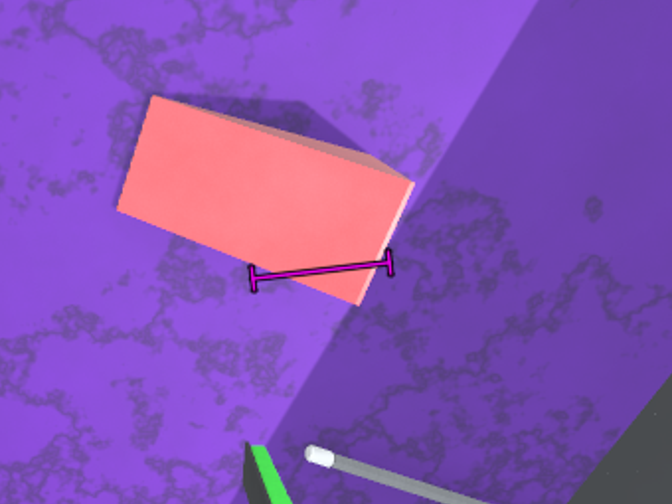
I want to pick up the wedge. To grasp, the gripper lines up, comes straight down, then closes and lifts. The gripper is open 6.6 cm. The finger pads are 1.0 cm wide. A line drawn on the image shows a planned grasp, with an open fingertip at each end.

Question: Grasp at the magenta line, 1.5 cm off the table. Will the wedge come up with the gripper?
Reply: No
